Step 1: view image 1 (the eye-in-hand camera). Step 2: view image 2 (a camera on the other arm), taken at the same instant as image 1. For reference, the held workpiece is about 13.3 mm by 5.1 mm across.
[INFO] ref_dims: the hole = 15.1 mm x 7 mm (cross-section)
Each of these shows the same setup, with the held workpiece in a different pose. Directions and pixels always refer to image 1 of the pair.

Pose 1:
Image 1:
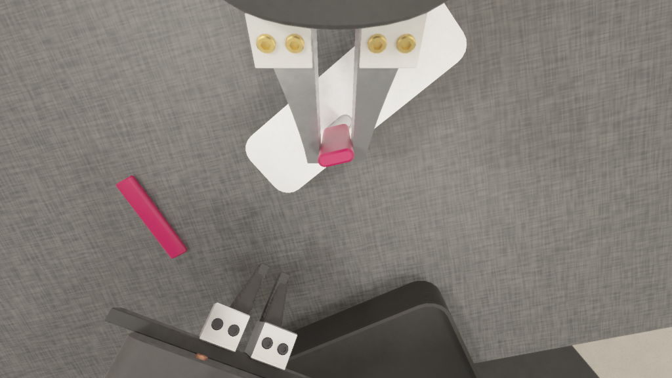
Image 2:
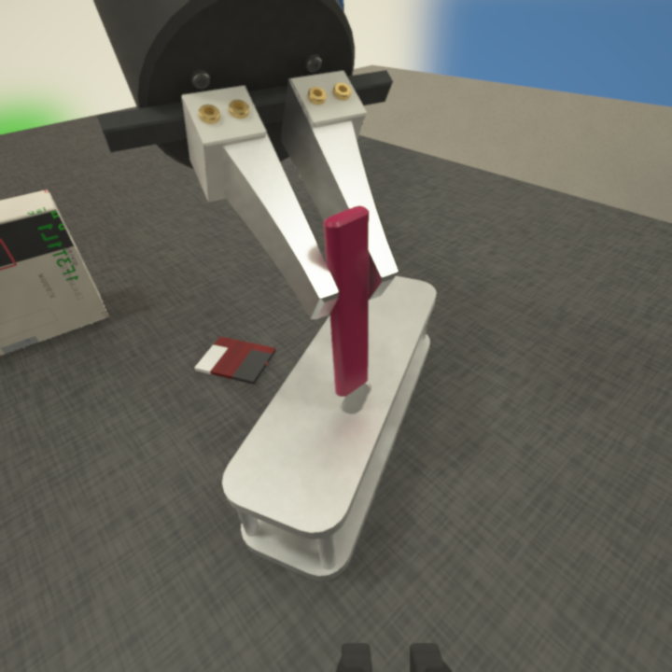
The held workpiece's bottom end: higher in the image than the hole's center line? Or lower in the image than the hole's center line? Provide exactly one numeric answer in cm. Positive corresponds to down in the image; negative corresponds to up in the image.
0.1
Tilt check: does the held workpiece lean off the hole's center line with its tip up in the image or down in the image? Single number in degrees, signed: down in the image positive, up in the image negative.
0.0
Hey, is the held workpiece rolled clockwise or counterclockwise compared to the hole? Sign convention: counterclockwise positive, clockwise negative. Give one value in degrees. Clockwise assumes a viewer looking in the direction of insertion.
-26.0
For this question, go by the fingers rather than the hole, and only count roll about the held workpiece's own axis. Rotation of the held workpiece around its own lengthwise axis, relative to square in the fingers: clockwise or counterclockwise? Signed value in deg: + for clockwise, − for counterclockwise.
-13.4
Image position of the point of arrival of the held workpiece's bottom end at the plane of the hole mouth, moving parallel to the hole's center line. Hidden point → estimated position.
[336, 128]
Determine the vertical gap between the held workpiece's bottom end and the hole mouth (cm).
0.6 cm

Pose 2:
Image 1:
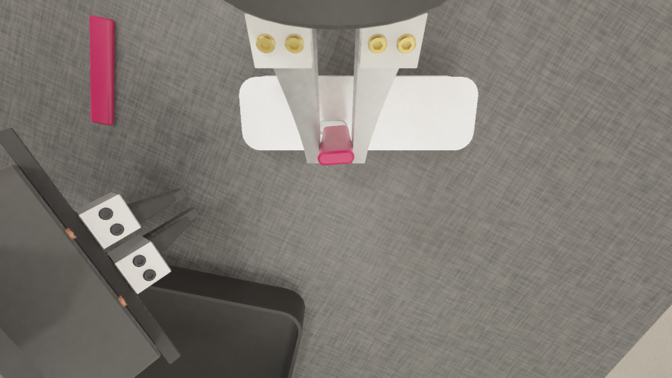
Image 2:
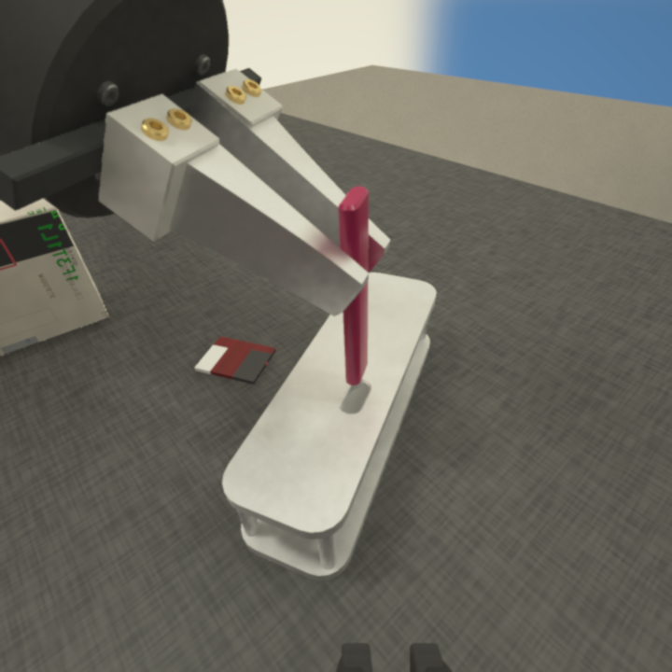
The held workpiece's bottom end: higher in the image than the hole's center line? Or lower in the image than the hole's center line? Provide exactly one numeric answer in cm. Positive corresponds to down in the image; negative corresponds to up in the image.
0.0
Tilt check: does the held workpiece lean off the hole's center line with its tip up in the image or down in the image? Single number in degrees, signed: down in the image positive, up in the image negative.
0.0
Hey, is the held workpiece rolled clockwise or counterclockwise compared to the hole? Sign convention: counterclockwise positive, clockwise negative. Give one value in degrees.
4.6
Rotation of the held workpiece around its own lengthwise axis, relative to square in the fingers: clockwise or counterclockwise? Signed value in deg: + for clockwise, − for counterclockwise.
-4.6
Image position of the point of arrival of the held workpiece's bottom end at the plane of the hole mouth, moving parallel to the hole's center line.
[335, 127]
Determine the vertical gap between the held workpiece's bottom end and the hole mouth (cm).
0.9 cm

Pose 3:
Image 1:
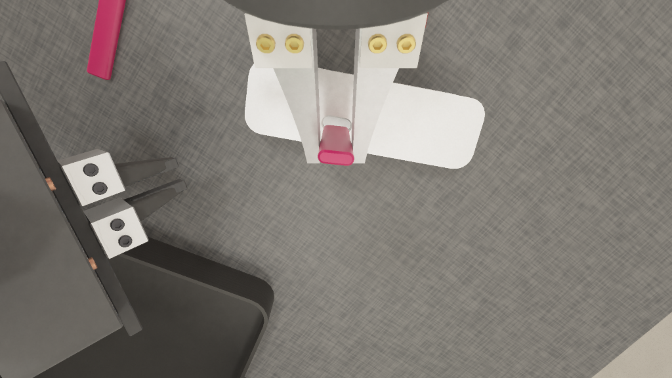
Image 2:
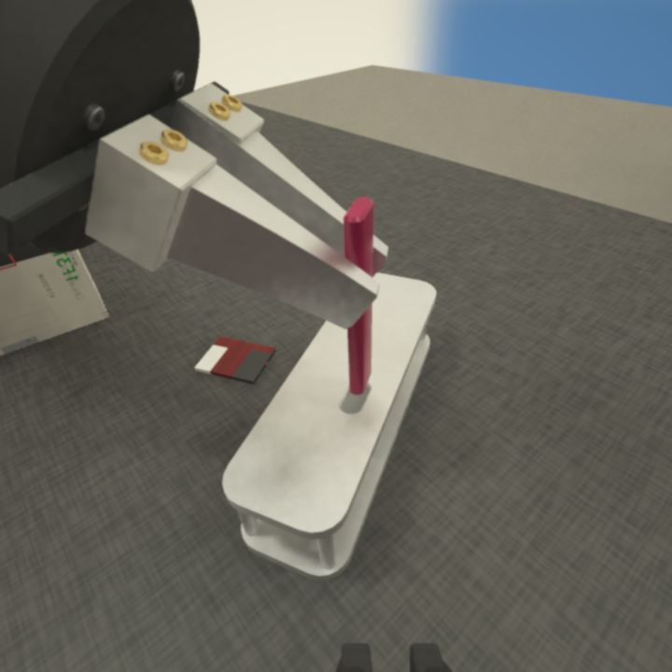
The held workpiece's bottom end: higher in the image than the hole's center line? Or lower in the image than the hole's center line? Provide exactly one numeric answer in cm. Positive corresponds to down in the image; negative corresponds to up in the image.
0.2
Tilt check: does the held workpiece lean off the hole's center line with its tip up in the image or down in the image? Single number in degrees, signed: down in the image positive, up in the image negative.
0.0
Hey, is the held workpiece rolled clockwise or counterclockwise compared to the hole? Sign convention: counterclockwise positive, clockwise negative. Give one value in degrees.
4.4
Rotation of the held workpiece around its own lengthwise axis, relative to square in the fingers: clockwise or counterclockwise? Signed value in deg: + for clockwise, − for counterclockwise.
6.0
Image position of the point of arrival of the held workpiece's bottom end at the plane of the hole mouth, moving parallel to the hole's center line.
[336, 128]
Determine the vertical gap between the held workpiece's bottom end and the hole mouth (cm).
0.8 cm

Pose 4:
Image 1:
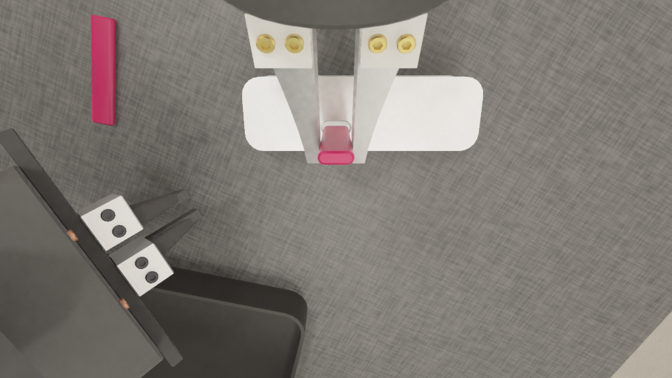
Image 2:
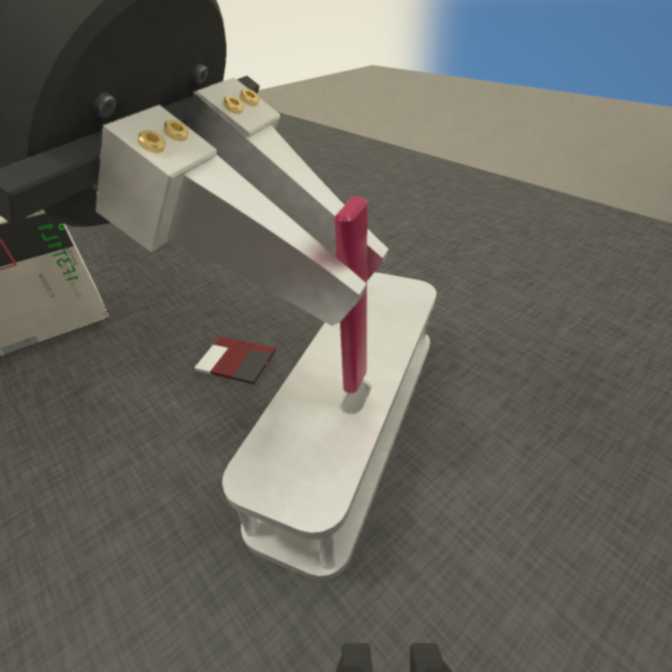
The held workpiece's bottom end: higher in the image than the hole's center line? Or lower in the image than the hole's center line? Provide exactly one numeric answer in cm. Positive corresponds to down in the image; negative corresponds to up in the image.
0.0
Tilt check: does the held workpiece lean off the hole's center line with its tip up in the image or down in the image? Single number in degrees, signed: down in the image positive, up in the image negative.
0.0
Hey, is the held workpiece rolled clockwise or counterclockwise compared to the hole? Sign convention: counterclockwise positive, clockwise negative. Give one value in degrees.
0.0
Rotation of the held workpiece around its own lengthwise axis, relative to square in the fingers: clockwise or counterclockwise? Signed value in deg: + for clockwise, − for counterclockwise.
0.0
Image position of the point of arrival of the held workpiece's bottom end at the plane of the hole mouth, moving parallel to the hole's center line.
[336, 128]
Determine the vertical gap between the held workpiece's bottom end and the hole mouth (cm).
0.8 cm

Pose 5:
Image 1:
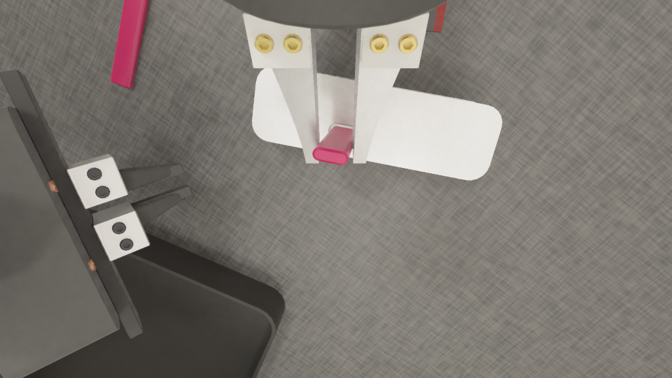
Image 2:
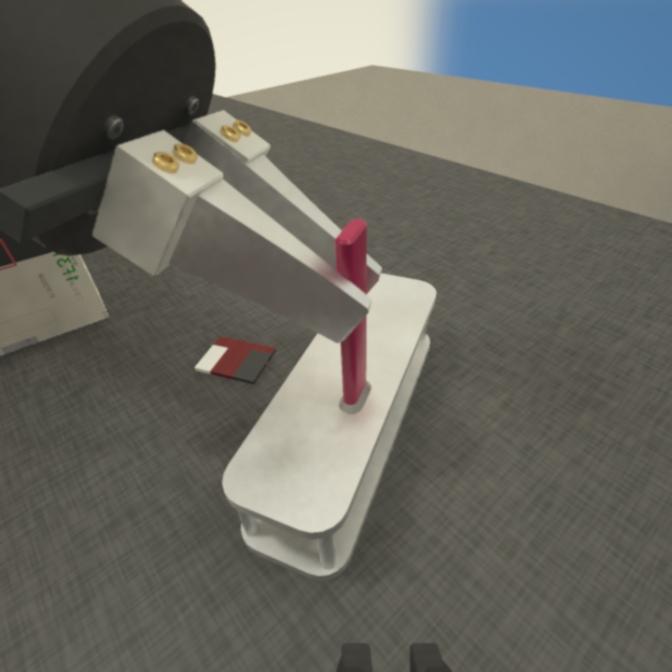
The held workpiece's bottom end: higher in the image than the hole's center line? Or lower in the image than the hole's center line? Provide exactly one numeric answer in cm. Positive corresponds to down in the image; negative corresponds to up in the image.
0.0
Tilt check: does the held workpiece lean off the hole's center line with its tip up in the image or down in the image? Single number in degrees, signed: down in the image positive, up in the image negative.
0.0
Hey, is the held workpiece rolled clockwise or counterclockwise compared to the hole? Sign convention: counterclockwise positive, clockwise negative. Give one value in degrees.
0.0
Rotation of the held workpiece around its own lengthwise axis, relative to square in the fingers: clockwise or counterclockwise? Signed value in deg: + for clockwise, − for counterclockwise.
9.9
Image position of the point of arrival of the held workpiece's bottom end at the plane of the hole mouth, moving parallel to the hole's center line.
[344, 131]
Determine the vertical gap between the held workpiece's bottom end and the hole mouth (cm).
0.1 cm
